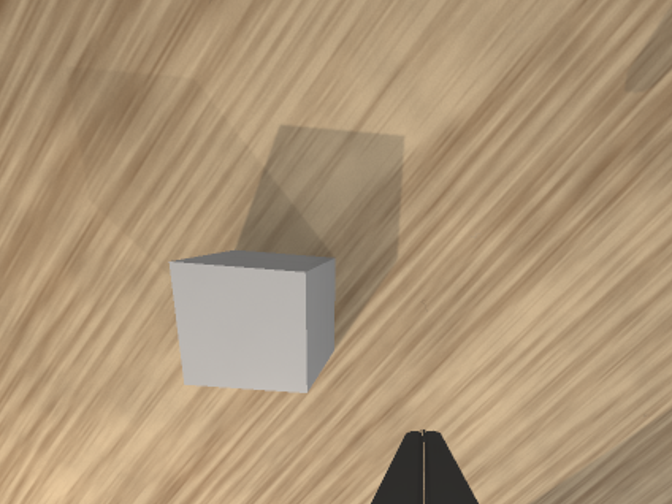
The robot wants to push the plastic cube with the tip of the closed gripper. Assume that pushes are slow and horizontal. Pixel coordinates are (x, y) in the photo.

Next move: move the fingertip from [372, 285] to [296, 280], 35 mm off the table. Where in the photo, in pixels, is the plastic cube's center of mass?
[267, 314]

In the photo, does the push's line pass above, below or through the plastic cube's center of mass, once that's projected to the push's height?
Above it

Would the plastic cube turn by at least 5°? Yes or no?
Yes
